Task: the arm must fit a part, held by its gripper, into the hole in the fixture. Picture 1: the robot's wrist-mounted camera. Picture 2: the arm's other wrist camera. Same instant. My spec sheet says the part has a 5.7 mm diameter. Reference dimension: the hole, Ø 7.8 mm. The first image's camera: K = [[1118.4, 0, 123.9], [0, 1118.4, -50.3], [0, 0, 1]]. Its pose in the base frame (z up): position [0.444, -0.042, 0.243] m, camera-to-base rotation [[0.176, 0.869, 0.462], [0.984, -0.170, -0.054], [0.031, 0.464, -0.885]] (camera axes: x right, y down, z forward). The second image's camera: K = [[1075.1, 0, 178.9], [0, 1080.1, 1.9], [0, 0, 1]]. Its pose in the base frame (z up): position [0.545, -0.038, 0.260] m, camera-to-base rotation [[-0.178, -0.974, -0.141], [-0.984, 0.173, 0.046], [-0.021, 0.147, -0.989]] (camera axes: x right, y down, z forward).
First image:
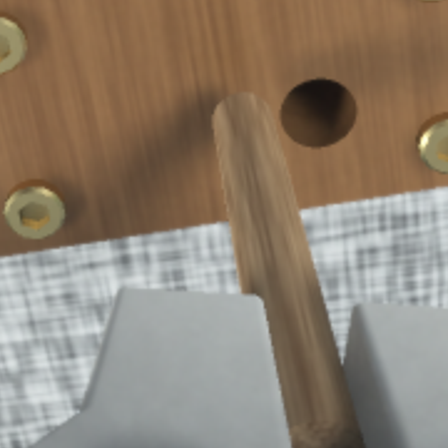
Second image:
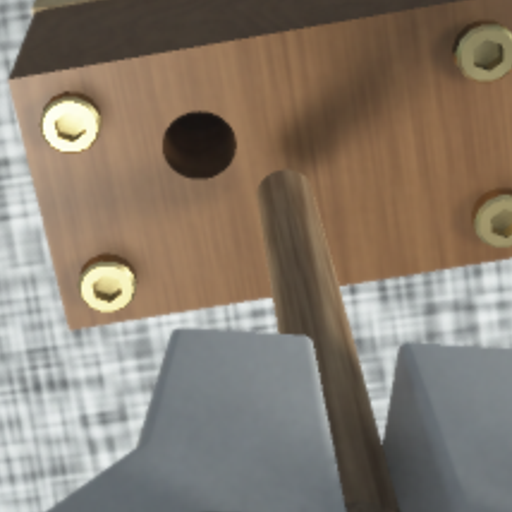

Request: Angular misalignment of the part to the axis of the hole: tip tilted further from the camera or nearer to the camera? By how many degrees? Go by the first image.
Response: 1° further
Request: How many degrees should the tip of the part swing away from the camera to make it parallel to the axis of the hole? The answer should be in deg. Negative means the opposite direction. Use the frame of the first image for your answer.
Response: -1
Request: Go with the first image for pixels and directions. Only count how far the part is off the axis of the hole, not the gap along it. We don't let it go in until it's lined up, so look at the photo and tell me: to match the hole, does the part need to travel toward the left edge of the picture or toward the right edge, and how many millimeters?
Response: Toward the right edge, 7.2 mm
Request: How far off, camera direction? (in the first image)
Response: 4.9 mm too close to the camera.
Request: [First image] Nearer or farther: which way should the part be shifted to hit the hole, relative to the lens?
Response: Farther
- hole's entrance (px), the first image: (318,113)
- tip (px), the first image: (242,119)
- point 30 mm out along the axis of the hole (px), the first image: (385,297)
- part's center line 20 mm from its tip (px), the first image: (268,236)
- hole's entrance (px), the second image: (199,145)
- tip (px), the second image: (284,195)
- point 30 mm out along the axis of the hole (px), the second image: (208,309)
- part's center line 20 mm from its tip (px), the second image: (310,313)
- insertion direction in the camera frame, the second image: [-0.01, -0.30, 0.96]
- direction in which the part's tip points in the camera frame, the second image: [-0.01, -0.31, 0.95]
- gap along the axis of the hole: 0.0062 m
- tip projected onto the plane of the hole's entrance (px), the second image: (278,167)
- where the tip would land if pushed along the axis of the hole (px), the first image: (236,90)
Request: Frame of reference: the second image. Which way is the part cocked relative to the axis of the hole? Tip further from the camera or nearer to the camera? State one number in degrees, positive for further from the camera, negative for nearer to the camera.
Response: -1
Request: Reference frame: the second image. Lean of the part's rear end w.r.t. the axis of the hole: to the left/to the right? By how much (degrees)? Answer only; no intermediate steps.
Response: 0°
